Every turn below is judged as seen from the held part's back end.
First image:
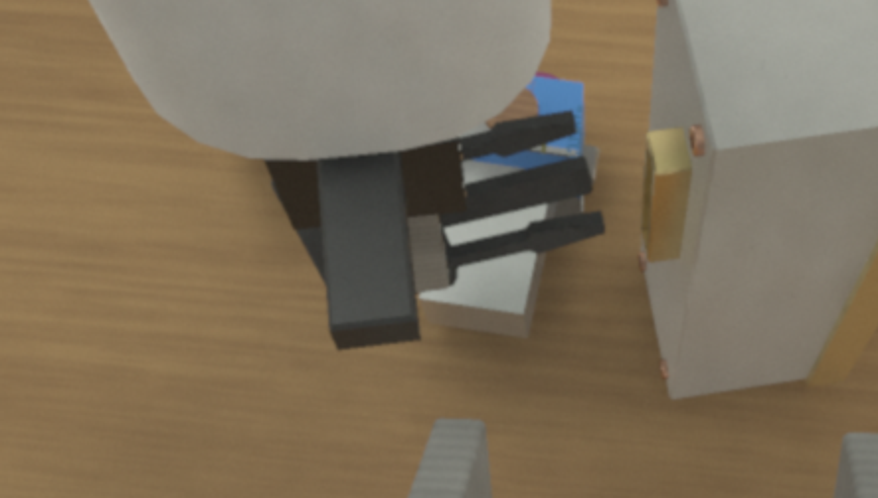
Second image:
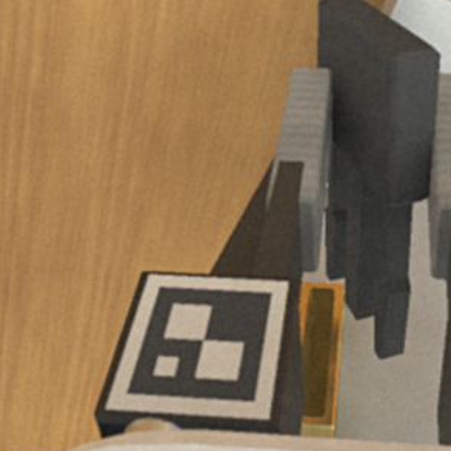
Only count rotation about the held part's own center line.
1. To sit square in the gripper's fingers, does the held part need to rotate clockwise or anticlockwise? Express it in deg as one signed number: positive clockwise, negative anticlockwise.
26
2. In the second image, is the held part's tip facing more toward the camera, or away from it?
away
